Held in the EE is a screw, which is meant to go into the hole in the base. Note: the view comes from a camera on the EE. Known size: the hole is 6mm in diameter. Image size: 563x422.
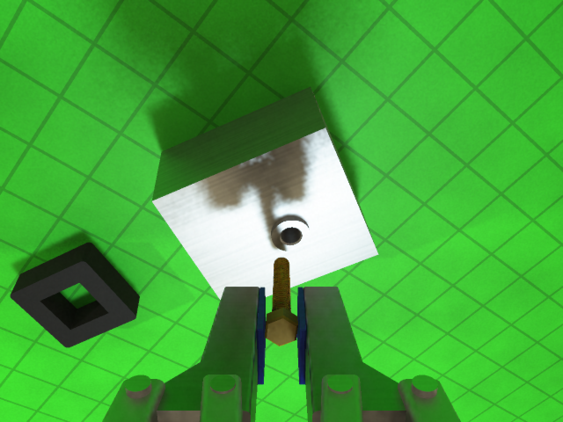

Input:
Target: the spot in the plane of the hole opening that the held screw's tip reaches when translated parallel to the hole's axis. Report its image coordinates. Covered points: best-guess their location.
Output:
[280, 256]

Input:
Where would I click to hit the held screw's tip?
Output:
[281, 263]

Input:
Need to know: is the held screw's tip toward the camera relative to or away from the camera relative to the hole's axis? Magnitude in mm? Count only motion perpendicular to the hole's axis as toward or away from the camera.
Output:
7 mm away

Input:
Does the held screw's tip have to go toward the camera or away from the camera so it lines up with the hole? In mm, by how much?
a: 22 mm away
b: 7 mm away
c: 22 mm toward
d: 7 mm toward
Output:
d

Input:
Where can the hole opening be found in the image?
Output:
[291, 236]

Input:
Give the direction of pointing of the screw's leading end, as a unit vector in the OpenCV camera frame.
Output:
[0.00, -0.37, 0.93]

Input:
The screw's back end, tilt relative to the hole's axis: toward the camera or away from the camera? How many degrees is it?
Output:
13 degrees toward

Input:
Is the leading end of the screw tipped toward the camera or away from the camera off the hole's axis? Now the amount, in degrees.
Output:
13 degrees away

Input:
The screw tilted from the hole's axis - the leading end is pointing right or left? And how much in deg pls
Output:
4 degrees right

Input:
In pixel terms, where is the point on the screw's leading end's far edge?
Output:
[282, 270]

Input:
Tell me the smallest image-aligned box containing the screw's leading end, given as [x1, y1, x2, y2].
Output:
[273, 256, 289, 270]

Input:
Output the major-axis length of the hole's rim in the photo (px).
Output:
20

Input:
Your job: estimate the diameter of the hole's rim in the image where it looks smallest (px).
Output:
16

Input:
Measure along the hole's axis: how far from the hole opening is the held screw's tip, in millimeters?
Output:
4 mm

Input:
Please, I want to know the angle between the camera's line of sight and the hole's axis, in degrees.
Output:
37

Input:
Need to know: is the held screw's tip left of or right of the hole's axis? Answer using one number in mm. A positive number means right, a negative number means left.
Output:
-4

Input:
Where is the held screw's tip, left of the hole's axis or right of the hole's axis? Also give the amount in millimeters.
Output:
4 mm left

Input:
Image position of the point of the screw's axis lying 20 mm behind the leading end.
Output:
[281, 297]
